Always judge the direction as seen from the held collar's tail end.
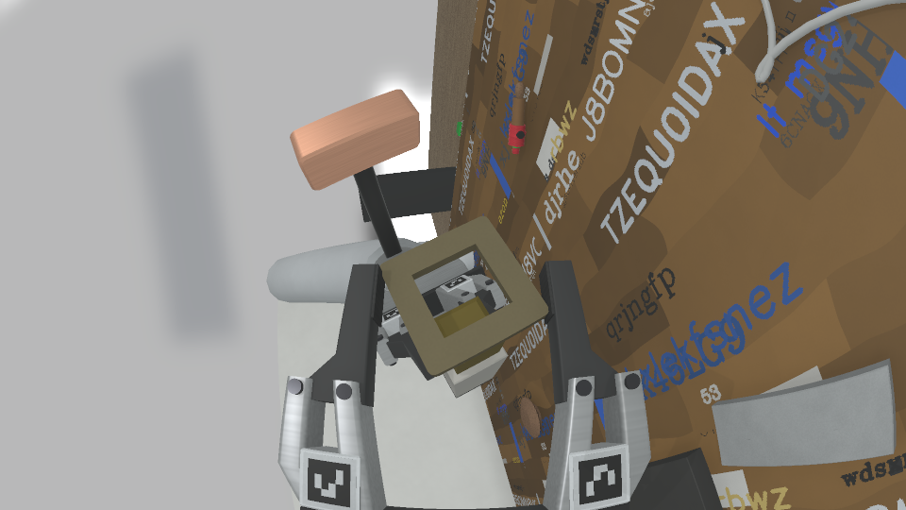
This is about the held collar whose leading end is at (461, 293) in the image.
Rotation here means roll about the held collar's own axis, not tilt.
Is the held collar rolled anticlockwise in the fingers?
Yes
